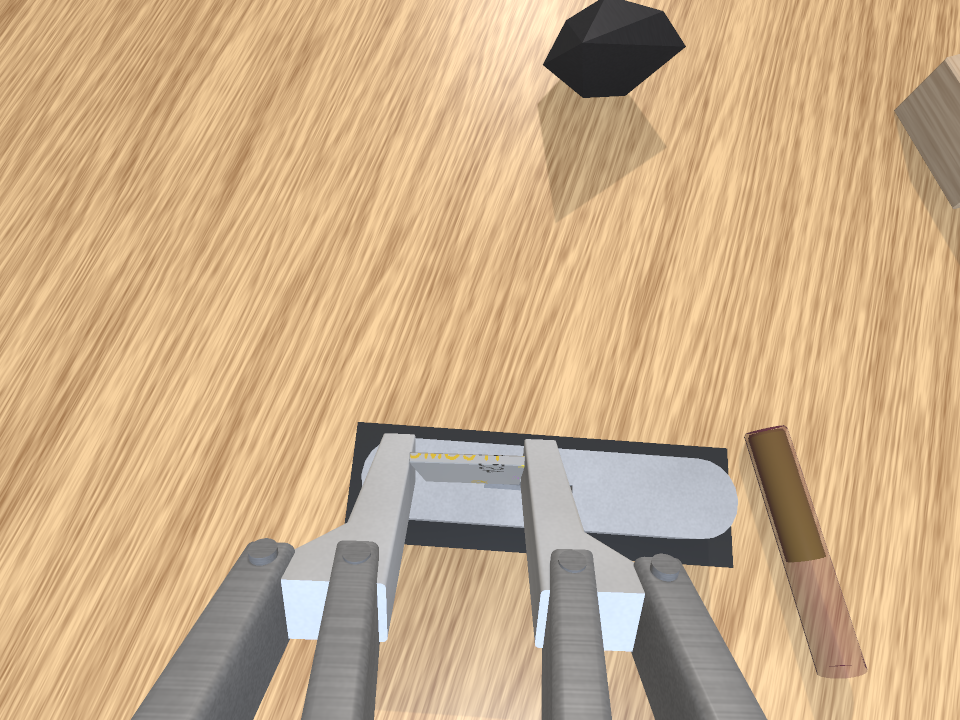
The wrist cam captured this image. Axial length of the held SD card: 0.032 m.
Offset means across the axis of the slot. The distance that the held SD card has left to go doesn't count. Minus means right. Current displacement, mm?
15.5 mm
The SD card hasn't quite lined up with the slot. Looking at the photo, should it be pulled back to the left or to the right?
It should be pulled back to the right.
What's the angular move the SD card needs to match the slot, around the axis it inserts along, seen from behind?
2 degrees clockwise
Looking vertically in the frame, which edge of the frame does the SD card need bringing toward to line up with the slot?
The bottom edge
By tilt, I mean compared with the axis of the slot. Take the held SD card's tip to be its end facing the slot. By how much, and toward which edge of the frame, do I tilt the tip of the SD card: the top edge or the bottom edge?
2° toward the top edge
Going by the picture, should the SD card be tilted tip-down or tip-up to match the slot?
tip-up
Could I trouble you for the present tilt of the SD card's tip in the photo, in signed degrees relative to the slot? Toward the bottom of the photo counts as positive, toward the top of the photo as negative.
+2°
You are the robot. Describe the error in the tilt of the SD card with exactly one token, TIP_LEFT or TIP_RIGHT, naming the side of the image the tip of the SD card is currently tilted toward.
TIP_RIGHT
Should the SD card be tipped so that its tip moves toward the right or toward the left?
Its tip should move toward the left.
